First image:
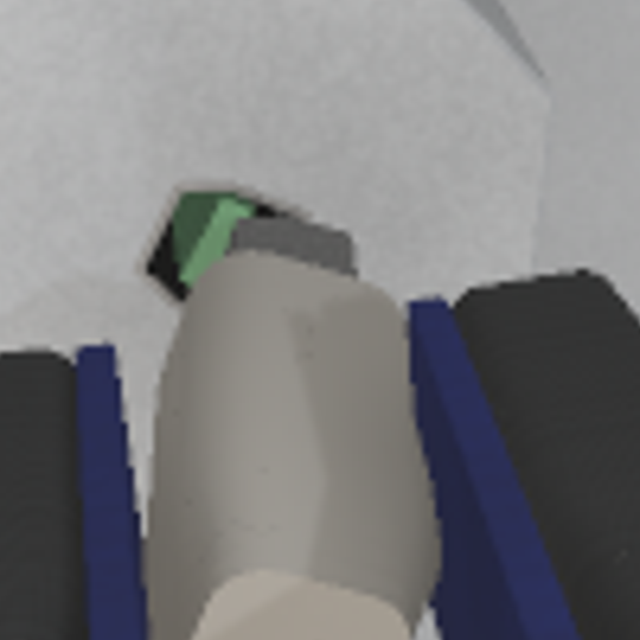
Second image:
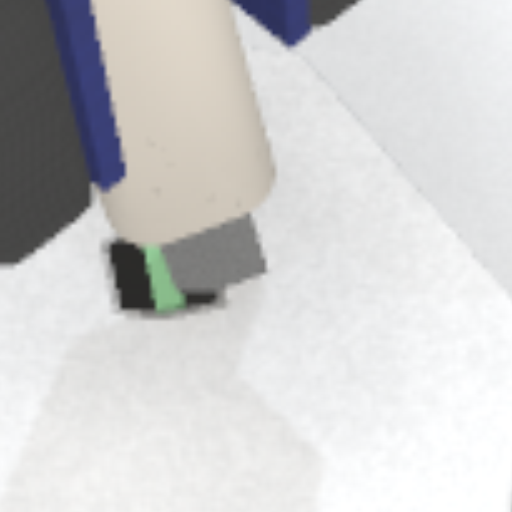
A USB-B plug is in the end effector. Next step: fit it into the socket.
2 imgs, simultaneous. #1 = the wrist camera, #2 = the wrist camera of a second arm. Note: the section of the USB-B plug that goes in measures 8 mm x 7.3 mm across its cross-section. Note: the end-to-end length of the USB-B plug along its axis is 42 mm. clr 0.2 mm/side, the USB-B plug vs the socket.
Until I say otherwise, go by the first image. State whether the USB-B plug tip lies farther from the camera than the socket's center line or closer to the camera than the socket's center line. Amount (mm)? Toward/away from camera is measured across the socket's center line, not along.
Farther, 2.0 mm
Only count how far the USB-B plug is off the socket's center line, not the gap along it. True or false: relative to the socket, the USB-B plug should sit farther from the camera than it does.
False
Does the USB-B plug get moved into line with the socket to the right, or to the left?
left
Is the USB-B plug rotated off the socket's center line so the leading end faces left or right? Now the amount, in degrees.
Right, 4°
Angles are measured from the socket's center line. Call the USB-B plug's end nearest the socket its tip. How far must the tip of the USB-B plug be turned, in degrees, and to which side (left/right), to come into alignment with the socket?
4 degrees, left
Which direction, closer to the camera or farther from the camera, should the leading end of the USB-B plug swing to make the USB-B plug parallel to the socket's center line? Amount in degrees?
Closer, 4°
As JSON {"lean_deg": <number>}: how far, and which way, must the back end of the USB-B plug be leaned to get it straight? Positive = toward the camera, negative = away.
{"lean_deg": -4}
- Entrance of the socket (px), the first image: [217, 251]
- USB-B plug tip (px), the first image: [277, 271]
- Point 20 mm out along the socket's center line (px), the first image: [246, 418]
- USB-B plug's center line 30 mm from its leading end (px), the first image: [287, 524]
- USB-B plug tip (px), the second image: [209, 249]
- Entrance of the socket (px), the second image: [161, 267]
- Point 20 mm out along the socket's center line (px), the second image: [133, 115]
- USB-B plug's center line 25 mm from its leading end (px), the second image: [144, 58]
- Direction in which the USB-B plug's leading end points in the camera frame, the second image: [0.13, 0.45, 0.89]
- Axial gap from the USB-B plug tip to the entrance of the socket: 0.5 mm
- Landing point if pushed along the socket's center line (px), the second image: [210, 253]
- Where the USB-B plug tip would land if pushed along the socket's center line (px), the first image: [276, 267]
